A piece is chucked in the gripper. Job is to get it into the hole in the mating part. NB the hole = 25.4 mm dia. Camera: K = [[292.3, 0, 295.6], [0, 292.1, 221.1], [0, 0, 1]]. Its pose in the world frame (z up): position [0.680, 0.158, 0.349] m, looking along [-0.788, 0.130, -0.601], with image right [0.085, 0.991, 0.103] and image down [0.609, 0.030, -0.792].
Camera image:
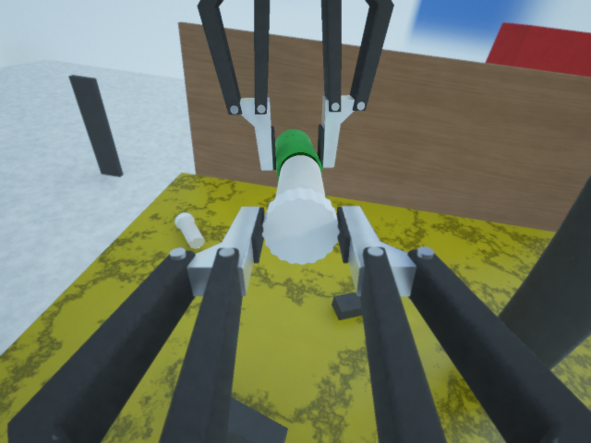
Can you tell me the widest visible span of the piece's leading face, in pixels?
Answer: 36 px

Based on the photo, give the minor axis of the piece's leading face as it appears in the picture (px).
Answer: 34 px

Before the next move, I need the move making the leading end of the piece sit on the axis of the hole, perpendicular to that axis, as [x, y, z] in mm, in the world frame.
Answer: [0.0, 0.0, 0.1]

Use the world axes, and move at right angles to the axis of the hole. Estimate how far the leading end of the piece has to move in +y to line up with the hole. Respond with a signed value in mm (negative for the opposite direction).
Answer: 0.0

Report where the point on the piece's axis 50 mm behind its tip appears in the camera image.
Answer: (300, 211)

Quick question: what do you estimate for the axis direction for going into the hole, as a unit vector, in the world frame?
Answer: [-1.00, 0.00, -0.10]

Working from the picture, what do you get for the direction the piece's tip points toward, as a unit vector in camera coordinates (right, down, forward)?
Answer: [0.01, -0.48, 0.88]

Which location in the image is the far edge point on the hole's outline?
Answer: (304, 189)

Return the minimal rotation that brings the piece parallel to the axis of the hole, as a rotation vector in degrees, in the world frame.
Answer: [-1, 3, 6]

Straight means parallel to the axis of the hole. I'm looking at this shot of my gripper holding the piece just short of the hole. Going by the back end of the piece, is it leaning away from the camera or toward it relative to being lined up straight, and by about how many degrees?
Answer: Toward the camera, 5°

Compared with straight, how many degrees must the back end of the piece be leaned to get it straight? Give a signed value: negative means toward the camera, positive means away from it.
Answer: +5°

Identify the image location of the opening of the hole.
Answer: (299, 172)

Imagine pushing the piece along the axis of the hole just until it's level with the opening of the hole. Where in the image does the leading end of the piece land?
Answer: (299, 172)

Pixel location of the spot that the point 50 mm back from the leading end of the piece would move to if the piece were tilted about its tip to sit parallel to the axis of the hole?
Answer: (311, 216)

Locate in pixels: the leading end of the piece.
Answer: (300, 174)
